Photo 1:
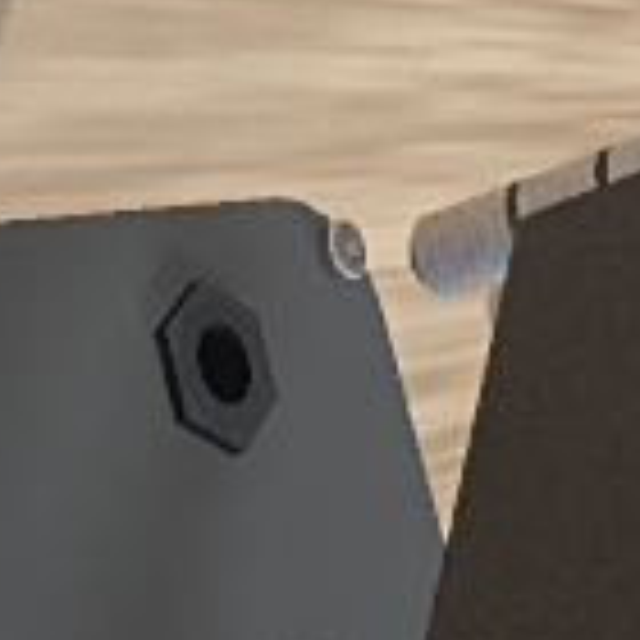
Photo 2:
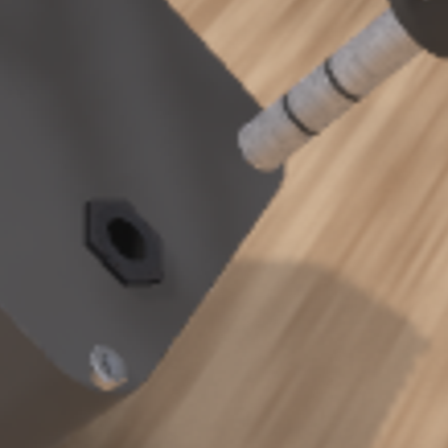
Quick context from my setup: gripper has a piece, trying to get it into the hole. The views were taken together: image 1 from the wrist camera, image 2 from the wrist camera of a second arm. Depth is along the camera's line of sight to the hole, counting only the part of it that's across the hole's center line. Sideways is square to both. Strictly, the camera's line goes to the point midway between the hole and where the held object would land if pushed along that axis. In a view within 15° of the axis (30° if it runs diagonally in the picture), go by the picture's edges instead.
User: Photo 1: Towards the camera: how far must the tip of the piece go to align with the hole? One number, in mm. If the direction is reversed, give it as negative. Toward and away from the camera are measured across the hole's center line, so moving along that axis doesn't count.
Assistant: -2.5
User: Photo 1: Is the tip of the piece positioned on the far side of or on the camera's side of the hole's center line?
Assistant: camera's side
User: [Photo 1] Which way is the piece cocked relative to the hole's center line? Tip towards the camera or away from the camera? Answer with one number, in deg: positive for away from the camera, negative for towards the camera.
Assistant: -1
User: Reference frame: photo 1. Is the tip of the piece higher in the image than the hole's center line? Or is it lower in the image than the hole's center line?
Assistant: higher
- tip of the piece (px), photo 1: (424, 260)
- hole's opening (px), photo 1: (223, 363)
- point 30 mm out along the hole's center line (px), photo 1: (551, 238)
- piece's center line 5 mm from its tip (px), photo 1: (482, 239)
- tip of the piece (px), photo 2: (252, 153)
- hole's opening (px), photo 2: (127, 239)
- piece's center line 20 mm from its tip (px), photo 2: (364, 62)
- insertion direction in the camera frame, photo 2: [-0.66, 0.49, 0.57]
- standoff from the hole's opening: 20.8 mm
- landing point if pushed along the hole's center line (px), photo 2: (142, 239)
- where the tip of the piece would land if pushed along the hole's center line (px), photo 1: (198, 347)
